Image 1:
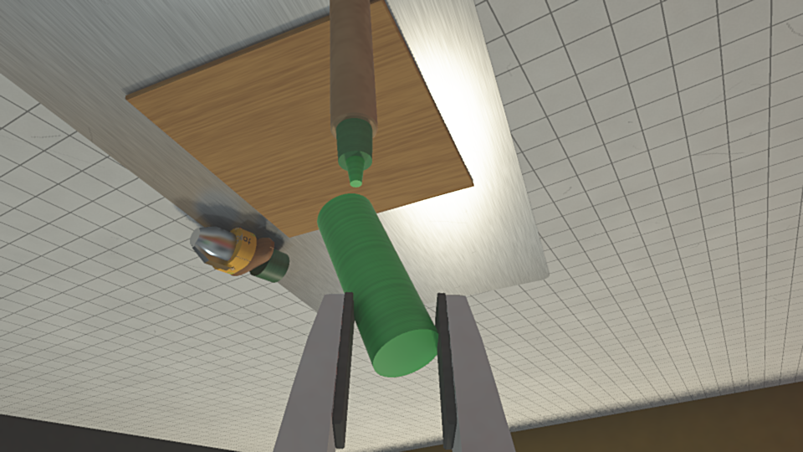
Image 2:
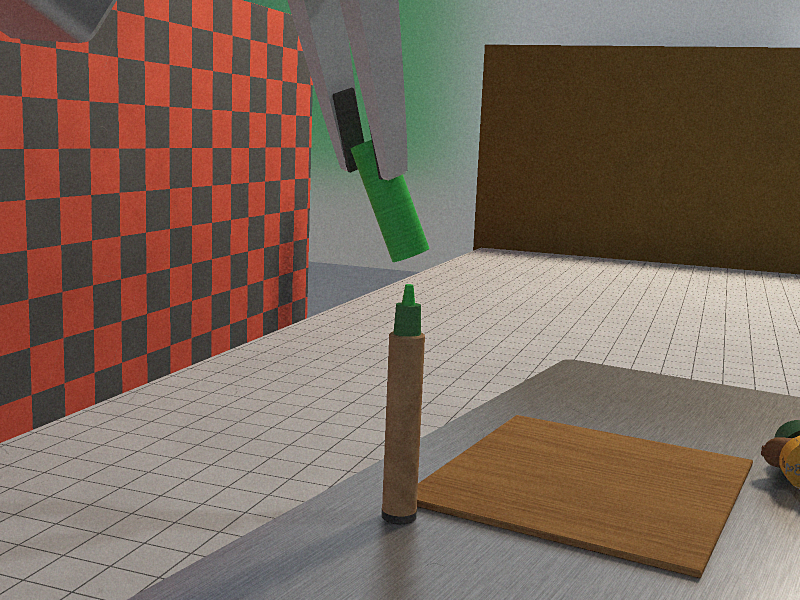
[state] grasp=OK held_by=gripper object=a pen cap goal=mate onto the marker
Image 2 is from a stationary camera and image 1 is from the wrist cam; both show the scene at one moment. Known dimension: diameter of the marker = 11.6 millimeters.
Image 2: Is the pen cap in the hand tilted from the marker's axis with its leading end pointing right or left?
Right
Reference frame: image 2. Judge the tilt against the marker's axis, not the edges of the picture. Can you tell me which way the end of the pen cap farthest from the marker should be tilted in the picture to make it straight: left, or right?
Right
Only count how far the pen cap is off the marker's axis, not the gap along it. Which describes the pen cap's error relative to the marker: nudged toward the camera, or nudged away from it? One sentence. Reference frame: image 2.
It's nudged toward the camera.
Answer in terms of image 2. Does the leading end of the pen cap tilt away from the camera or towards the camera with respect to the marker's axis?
Towards
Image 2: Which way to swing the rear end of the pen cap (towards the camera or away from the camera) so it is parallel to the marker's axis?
Towards
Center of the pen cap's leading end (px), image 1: [345, 216]
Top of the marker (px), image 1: [356, 183]
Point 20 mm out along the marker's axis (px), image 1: [358, 242]
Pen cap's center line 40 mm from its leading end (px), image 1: [394, 323]
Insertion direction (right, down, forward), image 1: [-0.07, -0.85, 0.52]
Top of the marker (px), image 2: [409, 284]
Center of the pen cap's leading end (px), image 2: [411, 255]
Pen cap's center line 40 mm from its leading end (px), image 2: [377, 162]
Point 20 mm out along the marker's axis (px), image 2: [411, 236]
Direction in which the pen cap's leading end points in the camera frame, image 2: [0.34, 0.93, 0.12]
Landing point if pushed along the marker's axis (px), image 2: [409, 286]
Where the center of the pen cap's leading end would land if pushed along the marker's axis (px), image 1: [344, 179]
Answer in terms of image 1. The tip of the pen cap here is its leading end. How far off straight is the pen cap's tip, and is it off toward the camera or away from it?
17°, away from the camera
